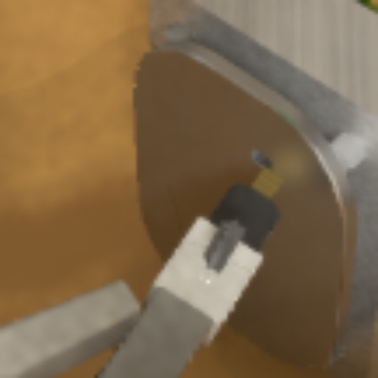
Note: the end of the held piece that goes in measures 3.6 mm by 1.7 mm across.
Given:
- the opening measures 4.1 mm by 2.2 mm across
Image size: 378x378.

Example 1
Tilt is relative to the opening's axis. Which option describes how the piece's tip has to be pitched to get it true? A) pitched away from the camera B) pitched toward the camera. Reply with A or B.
B

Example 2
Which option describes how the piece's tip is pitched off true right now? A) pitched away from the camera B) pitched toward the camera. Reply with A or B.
A

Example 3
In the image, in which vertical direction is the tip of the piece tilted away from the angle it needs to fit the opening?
Up

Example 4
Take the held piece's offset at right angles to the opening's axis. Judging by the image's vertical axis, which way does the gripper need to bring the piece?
Up
